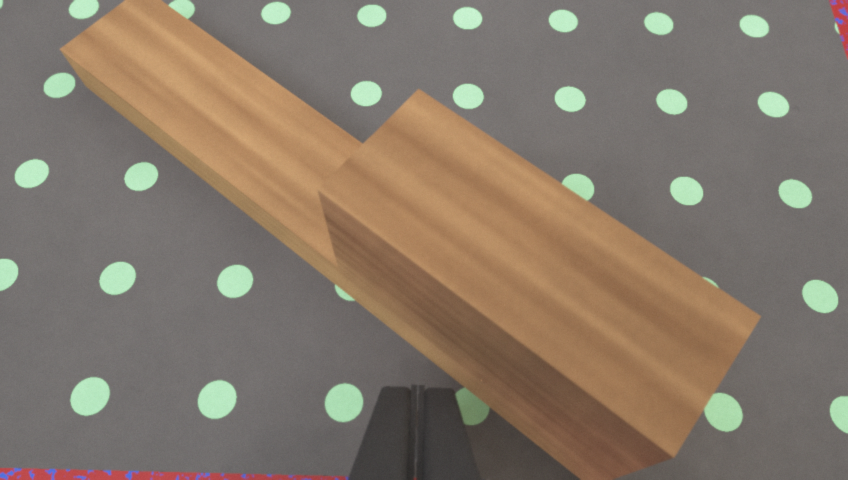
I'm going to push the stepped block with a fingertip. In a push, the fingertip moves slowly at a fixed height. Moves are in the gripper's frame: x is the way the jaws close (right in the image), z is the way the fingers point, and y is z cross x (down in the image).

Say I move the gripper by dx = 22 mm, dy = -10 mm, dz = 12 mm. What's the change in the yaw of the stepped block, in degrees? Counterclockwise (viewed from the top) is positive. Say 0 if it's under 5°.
12
